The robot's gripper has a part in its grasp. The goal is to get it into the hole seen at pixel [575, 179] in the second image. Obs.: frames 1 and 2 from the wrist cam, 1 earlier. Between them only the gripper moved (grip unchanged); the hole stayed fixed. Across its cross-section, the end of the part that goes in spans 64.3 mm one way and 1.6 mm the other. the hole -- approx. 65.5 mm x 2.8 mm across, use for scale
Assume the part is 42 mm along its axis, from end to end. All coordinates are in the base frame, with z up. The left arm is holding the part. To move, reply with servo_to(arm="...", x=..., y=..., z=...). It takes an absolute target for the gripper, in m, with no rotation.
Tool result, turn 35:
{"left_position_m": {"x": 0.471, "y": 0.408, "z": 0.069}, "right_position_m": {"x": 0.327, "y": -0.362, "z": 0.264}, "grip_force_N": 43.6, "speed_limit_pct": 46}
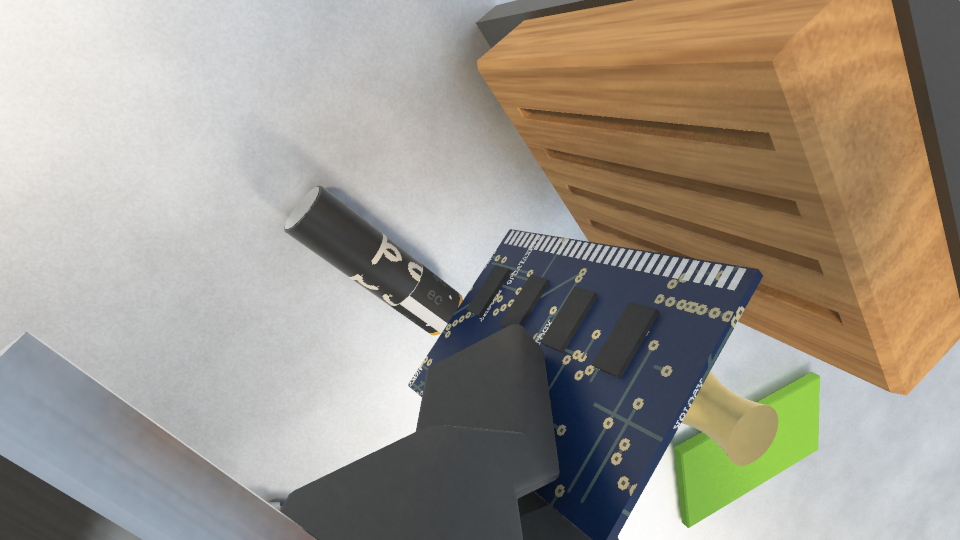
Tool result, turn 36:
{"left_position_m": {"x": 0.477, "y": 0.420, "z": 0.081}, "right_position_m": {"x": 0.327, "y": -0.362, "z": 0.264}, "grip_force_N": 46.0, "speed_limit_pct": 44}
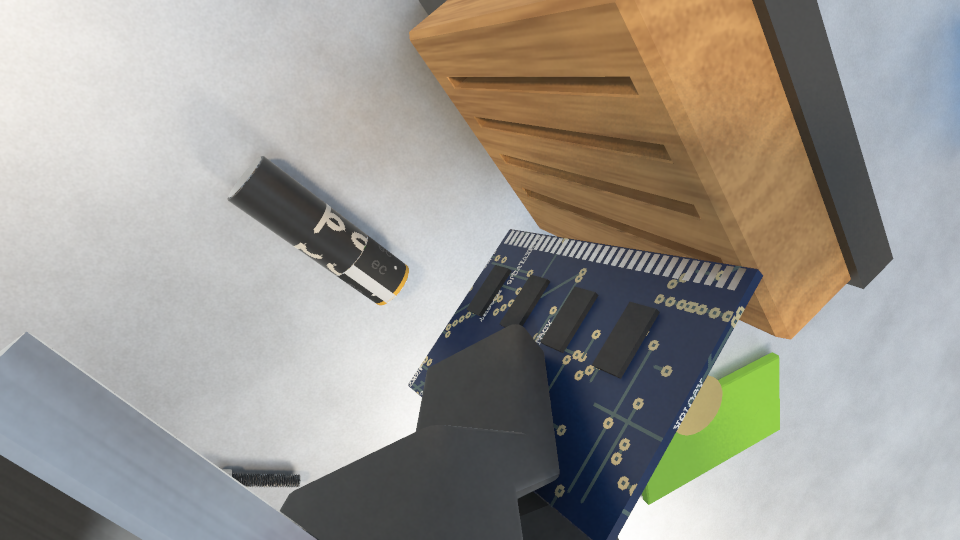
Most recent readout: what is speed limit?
44%

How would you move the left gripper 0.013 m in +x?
servo_to(arm="left", x=0.490, y=0.420, z=0.081)
